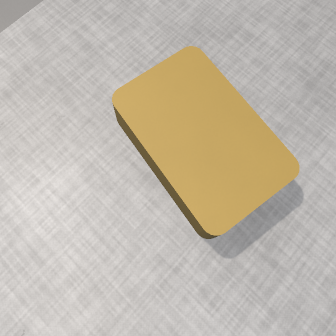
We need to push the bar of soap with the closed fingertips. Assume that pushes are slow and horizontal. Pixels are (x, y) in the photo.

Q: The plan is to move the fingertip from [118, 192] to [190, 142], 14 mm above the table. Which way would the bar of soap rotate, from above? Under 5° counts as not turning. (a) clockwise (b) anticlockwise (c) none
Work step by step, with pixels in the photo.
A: In the photo, it goes mostly right.
The center of mass is at [199, 139].
The push's line passes through the center of mass.
Pushing right, through the center of mass, slides it with almost no turn.
Answer: c
